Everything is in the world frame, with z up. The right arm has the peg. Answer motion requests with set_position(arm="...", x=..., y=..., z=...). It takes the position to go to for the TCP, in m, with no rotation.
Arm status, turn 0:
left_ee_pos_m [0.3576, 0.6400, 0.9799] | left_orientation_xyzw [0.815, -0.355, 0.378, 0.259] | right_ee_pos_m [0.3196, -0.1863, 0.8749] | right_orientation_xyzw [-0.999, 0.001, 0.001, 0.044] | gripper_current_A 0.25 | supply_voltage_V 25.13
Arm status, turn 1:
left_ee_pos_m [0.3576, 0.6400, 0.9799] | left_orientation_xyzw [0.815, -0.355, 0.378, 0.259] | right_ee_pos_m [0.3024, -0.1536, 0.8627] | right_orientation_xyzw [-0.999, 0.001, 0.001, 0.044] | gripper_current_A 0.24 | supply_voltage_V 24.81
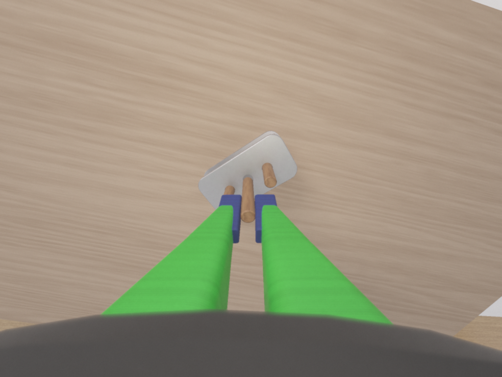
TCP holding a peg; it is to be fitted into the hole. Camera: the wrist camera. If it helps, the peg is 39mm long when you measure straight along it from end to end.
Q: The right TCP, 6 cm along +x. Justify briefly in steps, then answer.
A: Now at [0.3024, -0.1536, 0.8627]
Move by [0.0600, 0.0000, 0.0000]
x: 0.3024 + 0.0600 = 0.3624
y: -0.1536 + 0.0000 = -0.1536
z: 0.8627 + 0.0000 = 0.8627
Answer: set_position(arm="right", x=0.3624, y=-0.1536, z=0.8627)
